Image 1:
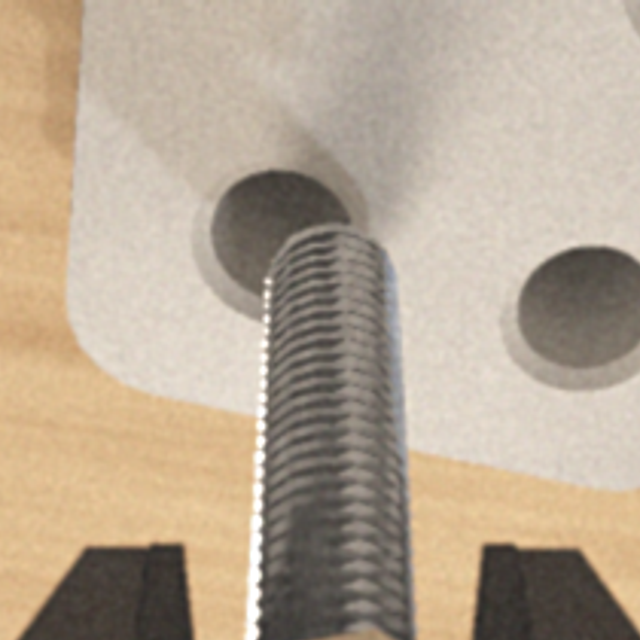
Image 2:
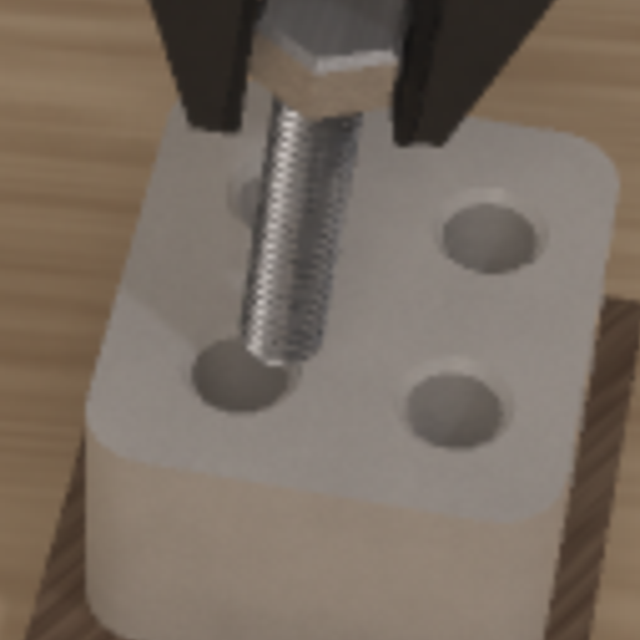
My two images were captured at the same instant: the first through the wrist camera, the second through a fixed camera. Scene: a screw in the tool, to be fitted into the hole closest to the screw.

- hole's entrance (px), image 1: (281, 247)
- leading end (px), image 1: (333, 280)
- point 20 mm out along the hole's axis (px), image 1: (253, 403)
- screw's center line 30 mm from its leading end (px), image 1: (333, 555)
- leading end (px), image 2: (280, 335)
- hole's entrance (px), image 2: (240, 367)
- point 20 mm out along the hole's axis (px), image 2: (245, 248)
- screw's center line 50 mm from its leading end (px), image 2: (331, 24)
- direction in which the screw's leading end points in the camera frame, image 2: [-0.12, 0.61, 0.78]
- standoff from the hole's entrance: 5.0 mm
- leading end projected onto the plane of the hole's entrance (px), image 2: (279, 364)
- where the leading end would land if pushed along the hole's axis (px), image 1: (337, 245)
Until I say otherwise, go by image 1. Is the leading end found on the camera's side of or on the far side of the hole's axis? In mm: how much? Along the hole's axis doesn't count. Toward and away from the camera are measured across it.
camera's side, 1.1 mm
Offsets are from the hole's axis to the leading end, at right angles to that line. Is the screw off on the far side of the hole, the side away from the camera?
No
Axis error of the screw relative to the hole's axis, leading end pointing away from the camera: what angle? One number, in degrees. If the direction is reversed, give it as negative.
0
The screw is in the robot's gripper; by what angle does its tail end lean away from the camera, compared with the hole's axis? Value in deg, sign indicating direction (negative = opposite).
0
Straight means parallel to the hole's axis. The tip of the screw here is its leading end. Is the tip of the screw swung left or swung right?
It's swung left.
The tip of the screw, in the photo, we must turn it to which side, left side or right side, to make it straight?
right
